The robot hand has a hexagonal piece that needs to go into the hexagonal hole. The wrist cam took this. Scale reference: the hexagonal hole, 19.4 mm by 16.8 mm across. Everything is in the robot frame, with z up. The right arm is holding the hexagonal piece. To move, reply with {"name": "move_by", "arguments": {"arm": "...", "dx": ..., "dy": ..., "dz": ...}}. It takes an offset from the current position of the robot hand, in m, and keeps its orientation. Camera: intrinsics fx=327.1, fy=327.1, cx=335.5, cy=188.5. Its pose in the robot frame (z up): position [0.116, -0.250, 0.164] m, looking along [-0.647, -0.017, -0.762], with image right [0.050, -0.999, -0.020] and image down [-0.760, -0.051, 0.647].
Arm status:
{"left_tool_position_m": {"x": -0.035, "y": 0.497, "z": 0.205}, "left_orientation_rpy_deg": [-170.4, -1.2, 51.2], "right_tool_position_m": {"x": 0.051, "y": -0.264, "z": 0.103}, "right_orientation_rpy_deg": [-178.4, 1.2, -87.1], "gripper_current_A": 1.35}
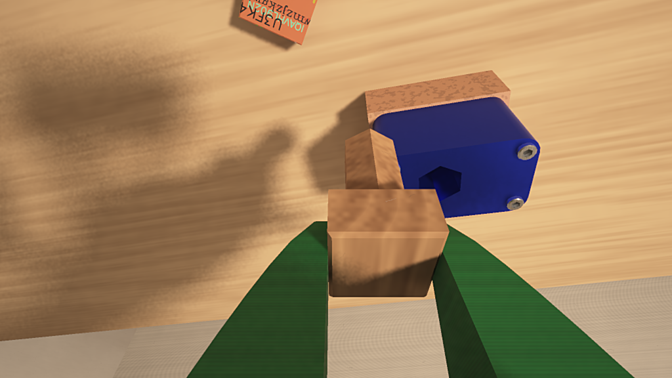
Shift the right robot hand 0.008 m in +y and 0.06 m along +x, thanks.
{"name": "move_by", "arguments": {"arm": "right", "dx": 0.060, "dy": 0.008, "dz": 0.000}}
